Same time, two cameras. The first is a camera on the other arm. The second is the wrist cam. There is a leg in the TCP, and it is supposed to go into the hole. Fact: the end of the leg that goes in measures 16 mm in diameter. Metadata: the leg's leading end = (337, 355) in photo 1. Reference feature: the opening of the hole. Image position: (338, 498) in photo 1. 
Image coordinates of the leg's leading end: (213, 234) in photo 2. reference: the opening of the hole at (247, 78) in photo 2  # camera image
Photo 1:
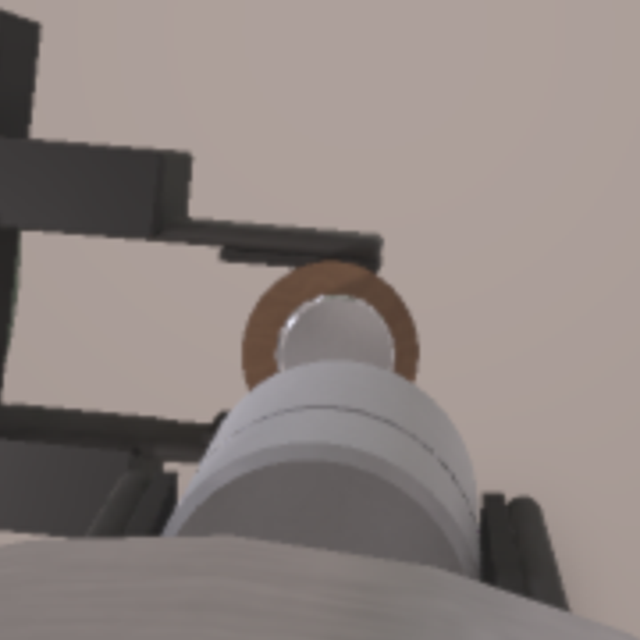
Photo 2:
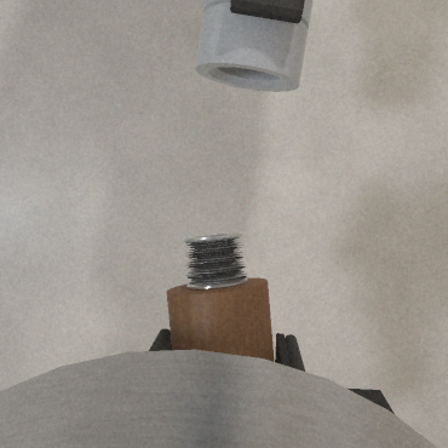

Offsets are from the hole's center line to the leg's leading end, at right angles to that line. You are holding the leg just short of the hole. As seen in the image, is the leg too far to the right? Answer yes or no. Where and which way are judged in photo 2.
No
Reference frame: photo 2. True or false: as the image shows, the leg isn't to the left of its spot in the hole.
False
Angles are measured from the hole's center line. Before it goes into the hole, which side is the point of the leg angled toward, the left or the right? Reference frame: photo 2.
It's angled toward the left.
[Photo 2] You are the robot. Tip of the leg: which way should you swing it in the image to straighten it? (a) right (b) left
a
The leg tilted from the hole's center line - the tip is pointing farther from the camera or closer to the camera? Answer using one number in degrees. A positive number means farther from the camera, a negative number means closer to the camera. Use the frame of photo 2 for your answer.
9
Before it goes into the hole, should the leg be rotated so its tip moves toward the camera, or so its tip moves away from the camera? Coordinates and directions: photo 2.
It should be rotated so its tip moves toward the camera.
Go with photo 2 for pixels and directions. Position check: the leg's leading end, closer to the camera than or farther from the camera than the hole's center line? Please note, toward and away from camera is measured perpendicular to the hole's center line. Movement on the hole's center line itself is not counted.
closer
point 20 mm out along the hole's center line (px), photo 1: (353, 429)
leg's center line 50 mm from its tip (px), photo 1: (316, 346)
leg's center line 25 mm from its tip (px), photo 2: (221, 334)
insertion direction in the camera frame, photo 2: [0.16, -0.99, -0.05]
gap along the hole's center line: 41.2 mm
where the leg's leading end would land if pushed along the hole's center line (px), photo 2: (238, 73)
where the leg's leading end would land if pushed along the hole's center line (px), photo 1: (300, 471)
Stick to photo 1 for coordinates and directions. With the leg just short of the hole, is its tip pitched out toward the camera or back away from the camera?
Out toward the camera
